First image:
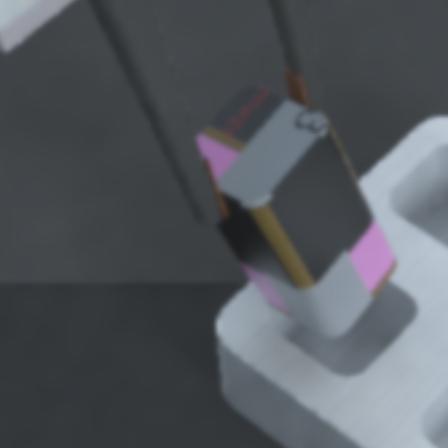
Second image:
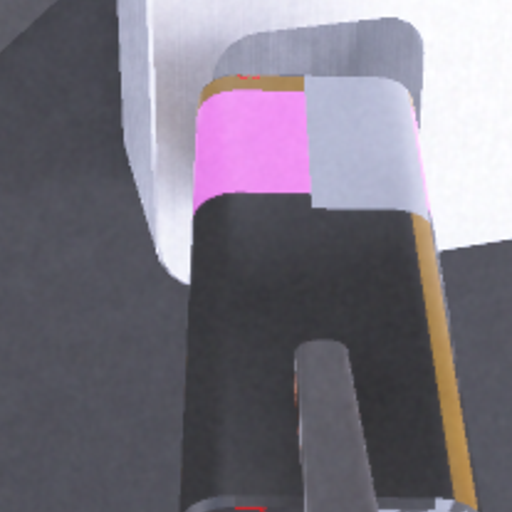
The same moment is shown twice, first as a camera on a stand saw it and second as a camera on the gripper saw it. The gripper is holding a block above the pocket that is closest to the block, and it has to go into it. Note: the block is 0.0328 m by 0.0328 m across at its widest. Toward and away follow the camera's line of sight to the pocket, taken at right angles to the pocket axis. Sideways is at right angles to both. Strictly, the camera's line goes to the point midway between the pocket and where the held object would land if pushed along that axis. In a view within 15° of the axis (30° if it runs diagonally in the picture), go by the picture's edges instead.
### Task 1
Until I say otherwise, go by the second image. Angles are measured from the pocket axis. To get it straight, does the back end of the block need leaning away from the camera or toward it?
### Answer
Toward the camera

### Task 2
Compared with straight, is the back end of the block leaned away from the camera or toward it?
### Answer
Away from the camera

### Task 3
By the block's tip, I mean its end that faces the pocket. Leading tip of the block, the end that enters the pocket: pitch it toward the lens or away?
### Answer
Away

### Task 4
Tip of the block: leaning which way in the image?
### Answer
Right

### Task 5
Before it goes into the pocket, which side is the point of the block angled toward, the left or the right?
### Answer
It's angled toward the right.

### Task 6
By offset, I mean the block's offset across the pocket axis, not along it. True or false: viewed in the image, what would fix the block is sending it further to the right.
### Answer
True

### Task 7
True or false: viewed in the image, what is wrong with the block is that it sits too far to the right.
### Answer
False

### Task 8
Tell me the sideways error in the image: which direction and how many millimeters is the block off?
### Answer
Left, 4.8 mm

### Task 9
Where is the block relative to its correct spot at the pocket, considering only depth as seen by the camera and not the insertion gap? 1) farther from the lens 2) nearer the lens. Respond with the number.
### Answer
2
